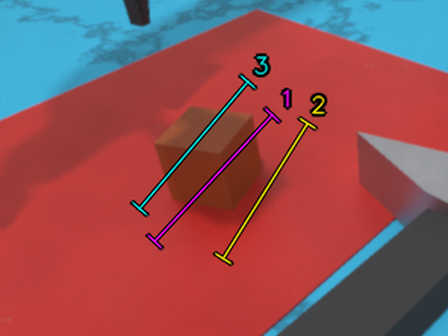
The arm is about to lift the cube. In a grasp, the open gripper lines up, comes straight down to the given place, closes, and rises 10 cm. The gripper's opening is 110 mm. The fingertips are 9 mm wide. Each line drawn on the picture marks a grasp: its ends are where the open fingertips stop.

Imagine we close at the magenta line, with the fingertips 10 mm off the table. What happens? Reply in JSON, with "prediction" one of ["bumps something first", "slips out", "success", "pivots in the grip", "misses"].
{"prediction": "success"}
